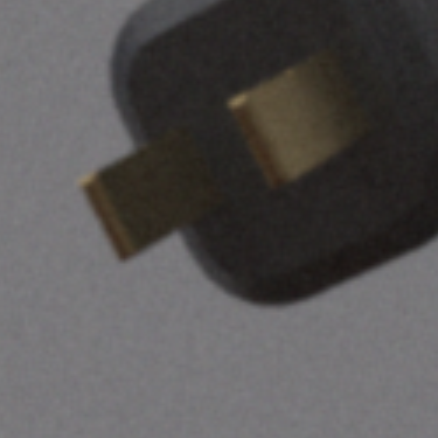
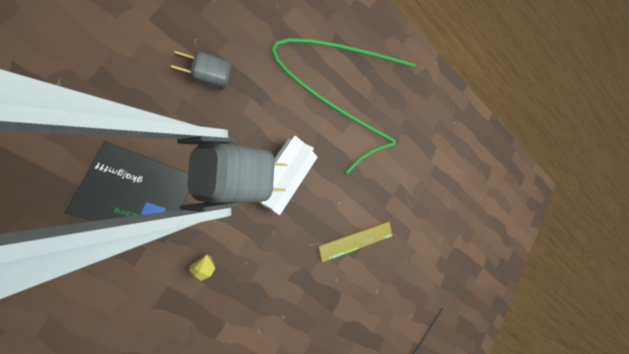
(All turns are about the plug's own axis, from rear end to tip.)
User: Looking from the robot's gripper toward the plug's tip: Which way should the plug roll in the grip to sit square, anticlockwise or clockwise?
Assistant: anticlockwise
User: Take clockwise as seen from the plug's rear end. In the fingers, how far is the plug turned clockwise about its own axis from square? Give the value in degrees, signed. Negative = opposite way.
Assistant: 3
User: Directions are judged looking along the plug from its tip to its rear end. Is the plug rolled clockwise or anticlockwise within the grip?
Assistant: anticlockwise
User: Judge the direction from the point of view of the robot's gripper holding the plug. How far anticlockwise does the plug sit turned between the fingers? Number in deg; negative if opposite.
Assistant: -3
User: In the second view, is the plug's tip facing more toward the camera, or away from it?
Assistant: away
